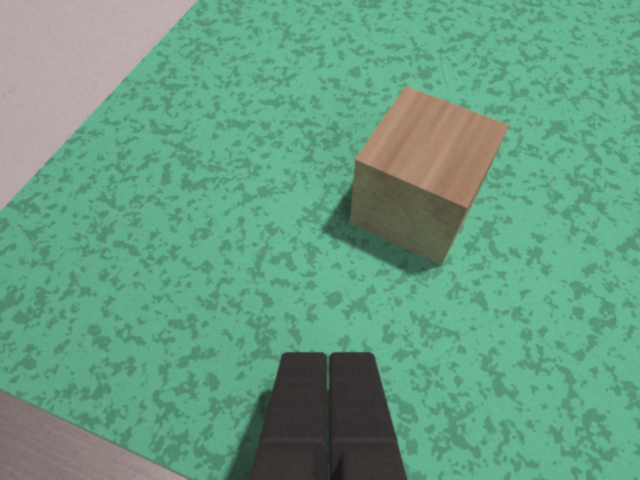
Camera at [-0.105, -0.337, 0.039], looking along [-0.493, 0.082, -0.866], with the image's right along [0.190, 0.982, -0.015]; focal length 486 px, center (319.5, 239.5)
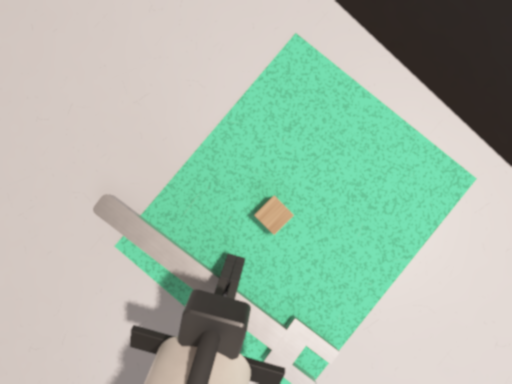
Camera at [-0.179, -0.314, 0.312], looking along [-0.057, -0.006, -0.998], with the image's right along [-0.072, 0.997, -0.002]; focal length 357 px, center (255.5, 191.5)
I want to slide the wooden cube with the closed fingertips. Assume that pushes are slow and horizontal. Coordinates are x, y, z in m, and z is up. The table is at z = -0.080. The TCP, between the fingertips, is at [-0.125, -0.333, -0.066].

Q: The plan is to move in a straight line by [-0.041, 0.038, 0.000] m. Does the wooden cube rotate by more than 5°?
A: Yes

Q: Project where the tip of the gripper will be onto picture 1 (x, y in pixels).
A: [442, 213]

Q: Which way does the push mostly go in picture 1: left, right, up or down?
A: up

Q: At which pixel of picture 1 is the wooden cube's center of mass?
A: [423, 177]

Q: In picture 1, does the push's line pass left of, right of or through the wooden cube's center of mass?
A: Right of it

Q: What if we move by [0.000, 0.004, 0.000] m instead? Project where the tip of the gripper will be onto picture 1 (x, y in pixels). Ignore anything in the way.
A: [346, 401]

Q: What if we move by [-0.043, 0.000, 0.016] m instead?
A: [291, 194]

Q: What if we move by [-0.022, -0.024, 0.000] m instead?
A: [204, 329]
